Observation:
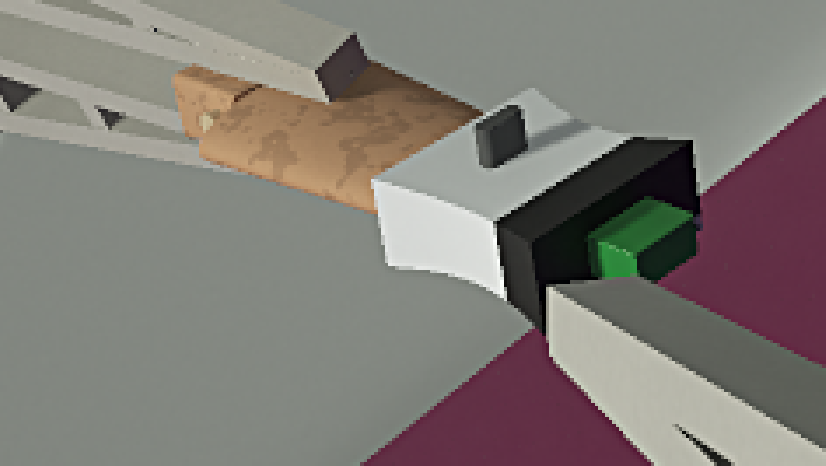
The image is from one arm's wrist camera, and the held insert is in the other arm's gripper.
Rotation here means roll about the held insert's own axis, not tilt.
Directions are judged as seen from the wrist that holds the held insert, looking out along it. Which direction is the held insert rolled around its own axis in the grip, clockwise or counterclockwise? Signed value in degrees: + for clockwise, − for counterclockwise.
-16
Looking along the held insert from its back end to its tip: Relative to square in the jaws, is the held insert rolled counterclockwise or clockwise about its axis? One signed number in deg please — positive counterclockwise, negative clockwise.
16
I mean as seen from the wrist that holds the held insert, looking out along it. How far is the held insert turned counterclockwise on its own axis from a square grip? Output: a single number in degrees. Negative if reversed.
16
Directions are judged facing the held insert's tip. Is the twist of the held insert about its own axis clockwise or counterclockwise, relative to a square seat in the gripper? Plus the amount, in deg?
16° clockwise
